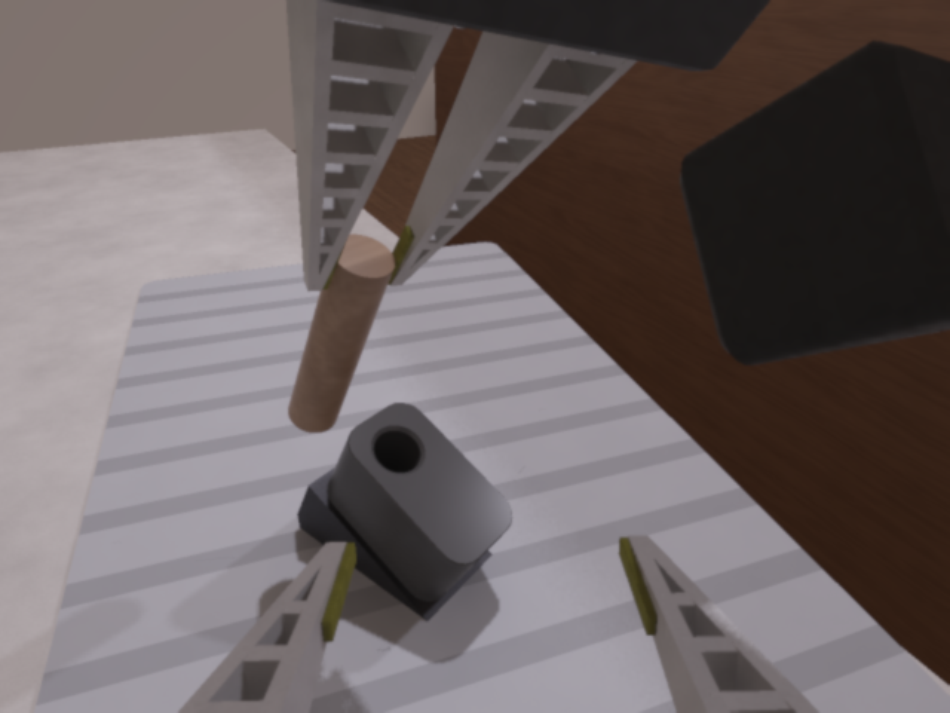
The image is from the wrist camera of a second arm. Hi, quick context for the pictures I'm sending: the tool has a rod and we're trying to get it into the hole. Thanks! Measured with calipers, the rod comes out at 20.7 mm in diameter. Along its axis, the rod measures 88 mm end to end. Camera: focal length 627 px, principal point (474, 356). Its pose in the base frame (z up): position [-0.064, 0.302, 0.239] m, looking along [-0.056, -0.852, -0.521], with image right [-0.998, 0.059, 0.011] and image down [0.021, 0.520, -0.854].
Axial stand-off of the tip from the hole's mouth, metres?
0.0017 m

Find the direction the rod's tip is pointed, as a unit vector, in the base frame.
[0.34, -0.26, -0.90]

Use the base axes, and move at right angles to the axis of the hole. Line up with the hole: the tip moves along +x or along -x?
-x

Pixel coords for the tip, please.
(313, 412)

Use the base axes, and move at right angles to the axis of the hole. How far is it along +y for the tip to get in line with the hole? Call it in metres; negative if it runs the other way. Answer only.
0.0056

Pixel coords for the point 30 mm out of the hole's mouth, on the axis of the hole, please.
(420, 410)

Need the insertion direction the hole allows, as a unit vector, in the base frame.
[0.34, -0.30, -0.89]

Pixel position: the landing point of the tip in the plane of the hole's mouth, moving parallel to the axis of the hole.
(312, 414)

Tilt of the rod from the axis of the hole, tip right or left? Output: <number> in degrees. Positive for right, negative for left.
1

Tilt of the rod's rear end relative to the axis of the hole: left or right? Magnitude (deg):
left, 1 deg

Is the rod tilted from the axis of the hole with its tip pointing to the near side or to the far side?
near side

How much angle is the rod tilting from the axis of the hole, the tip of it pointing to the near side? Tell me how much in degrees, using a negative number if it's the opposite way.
2

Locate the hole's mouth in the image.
(398, 449)

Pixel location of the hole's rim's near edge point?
(391, 469)

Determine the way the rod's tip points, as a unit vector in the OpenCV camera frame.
[-0.36, 0.64, 0.68]
